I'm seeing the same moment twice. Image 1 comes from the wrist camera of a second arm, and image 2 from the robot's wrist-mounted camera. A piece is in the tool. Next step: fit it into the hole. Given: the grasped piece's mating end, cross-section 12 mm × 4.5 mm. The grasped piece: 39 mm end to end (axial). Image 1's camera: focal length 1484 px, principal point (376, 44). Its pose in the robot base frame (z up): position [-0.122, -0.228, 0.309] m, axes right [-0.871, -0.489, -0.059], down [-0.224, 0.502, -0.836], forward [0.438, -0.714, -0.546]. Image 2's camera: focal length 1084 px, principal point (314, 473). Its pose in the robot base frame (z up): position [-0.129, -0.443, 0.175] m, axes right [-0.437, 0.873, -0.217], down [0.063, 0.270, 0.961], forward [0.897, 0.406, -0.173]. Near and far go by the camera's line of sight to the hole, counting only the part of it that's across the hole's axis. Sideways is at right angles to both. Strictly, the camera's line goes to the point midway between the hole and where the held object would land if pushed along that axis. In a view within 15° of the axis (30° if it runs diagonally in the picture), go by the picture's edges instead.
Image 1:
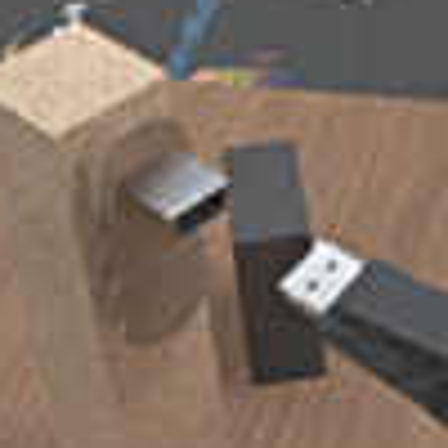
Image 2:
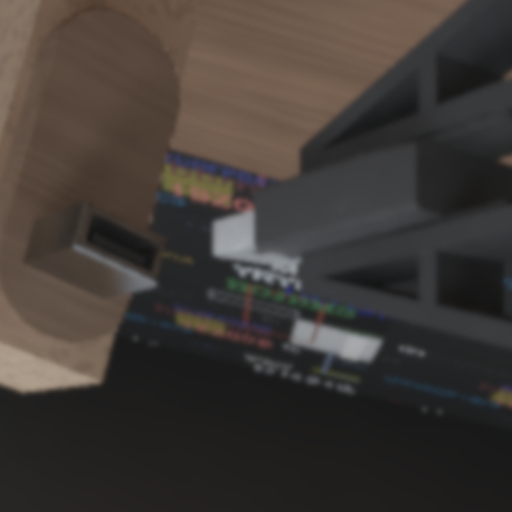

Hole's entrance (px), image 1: (200, 213)
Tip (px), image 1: (304, 269)
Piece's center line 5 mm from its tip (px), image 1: (323, 281)
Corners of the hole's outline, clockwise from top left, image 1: (175, 219), (221, 189), (224, 207), (178, 237)
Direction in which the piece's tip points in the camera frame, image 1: [-0.72, -0.34, 0.60]
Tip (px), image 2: (250, 244)
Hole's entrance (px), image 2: (122, 243)
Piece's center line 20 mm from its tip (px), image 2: (349, 218)
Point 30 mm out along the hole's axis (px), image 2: (234, 208)
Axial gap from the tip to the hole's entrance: 33 mm
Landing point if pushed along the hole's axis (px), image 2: (124, 277)
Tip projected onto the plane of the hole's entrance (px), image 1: (190, 198)
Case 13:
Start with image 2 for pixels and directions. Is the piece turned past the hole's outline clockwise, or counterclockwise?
counterclockwise
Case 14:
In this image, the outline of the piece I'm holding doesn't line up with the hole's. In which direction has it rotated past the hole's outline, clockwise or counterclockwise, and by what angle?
Counterclockwise, 16°.
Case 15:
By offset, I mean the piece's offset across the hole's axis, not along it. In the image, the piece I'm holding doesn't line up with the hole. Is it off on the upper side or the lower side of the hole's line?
lower
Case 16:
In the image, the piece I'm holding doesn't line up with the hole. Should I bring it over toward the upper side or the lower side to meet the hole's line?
upper
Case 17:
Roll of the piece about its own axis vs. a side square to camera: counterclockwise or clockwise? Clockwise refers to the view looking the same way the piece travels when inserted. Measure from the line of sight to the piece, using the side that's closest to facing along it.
Clockwise
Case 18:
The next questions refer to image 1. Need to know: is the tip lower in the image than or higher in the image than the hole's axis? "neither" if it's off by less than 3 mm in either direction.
neither
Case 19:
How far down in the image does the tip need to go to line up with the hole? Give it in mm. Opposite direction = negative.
2
